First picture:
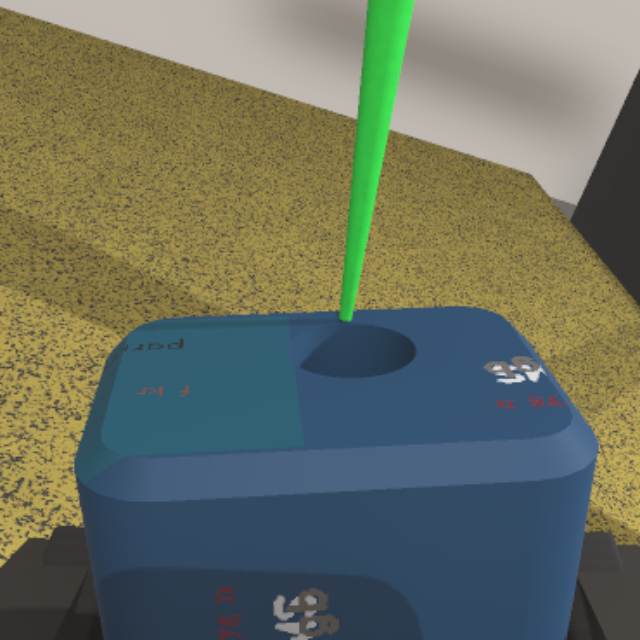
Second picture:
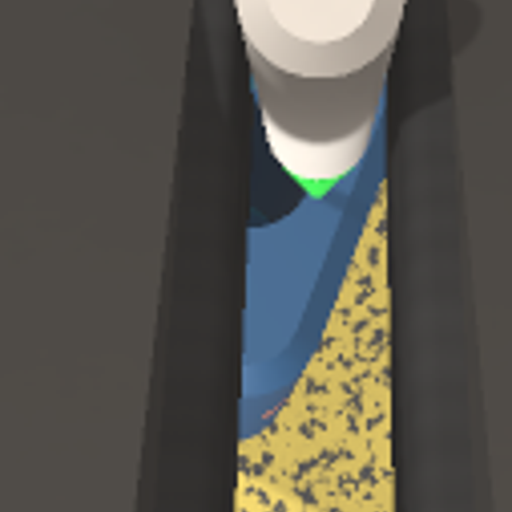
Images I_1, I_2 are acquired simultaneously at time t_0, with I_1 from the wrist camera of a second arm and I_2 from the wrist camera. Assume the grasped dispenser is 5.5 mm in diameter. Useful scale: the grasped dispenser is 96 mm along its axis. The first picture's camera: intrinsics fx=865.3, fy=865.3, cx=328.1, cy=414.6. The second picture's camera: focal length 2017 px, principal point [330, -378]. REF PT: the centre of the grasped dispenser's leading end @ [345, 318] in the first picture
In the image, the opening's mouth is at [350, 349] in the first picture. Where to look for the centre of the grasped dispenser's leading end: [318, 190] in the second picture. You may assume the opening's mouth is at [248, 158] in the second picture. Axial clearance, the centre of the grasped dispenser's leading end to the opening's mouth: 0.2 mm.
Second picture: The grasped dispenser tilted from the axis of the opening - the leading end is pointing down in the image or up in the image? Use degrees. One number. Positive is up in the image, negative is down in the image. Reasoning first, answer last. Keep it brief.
Leading end at [318, 190]
50 mm back along its center line: [318, 126]
If it were straight, that would be at [380, 24]
The difference has a component of 102.1 px down in the image
At about 18.42 px/mm, that's 102.1 / 18.42 = 5.5 mm
Its back end leans asin(5.5 / 50) = 6° that way, so its leading end points up in the image
So: +6

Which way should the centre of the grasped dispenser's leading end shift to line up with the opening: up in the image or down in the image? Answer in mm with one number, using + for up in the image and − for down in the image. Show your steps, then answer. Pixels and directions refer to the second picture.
Leading end at [318, 190], opening at [248, 158]
Gap along the axis ≈ 0.2 mm
Pushed straight in, it lands at [317, 191]
Its miss has a component of 32.0 px down in the image
Scale that way ≈ 13.22 px/mm
Offset = 32.0 / 13.22 = 2.4 mm
So: +2.4

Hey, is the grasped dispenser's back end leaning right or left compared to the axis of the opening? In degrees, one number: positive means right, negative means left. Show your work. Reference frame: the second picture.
Leading end at [318, 190]
50 mm back along its center line: [318, 126]
If it were straight, that would be at [380, 24]
The difference has a component of 61.0 px left
At about 18.26 px/mm, that's 61.0 / 18.26 = 3.3 mm
Its back end leans asin(3.3 / 50) = 4° that way, so its leading end points right
So: -4
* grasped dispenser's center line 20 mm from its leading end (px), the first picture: [380, 74]
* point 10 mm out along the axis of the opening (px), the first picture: [351, 227]
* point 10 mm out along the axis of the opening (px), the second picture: [253, 131]
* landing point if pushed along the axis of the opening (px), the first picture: [345, 320]
